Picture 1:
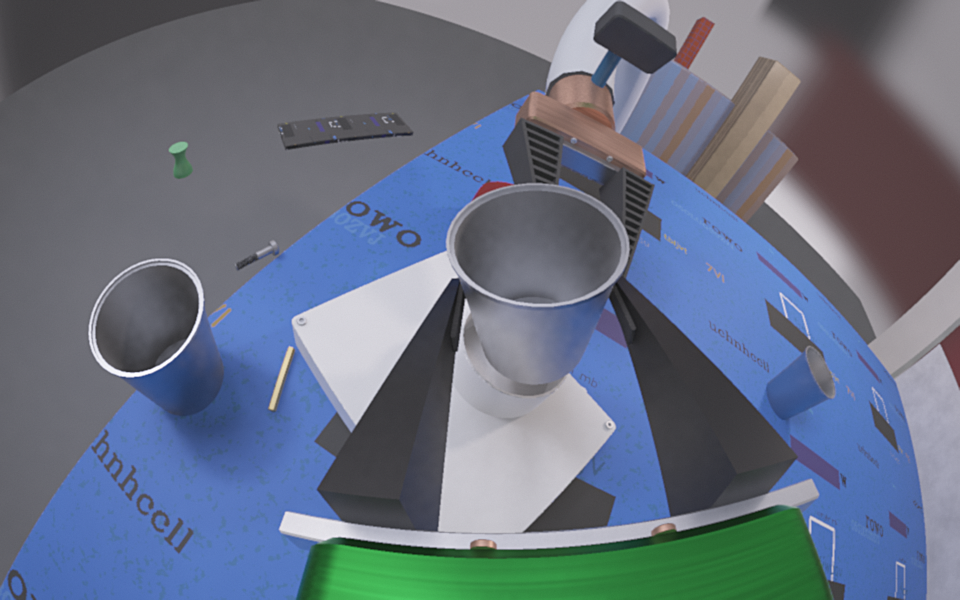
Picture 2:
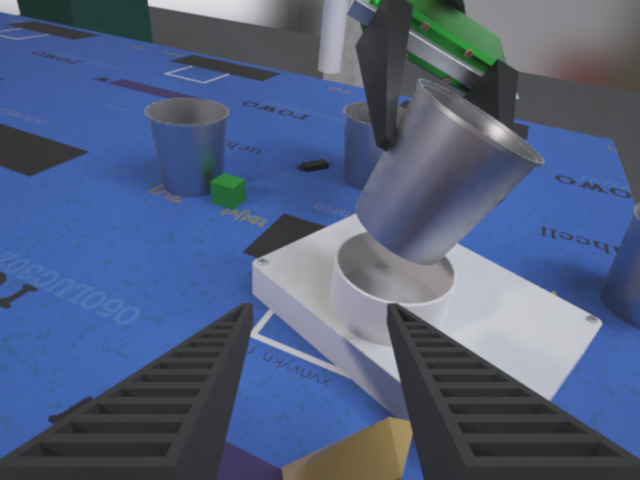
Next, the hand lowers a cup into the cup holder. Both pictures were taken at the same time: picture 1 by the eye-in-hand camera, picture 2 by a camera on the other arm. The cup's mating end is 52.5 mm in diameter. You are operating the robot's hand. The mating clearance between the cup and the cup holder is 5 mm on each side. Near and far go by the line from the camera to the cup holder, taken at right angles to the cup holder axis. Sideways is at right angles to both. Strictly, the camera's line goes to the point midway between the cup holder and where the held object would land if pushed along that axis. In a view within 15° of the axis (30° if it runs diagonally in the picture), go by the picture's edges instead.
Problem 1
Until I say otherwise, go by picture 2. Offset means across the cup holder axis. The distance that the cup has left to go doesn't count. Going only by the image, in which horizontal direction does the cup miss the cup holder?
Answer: Leftward
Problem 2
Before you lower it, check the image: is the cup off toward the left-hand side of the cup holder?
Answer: Yes
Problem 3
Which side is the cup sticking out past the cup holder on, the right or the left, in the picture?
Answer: left
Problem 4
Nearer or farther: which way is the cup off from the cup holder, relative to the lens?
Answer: Farther
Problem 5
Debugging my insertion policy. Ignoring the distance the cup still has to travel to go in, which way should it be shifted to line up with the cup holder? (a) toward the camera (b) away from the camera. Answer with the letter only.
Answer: a
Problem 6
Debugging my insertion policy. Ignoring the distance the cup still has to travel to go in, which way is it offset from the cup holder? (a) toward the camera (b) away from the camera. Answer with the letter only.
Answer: b
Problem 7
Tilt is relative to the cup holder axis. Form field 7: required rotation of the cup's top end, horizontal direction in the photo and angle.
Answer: Left, 21.8°
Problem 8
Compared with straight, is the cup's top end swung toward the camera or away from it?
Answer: The top end is swung away from the camera.
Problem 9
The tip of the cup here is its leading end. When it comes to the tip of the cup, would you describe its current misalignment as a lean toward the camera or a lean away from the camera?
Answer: Toward
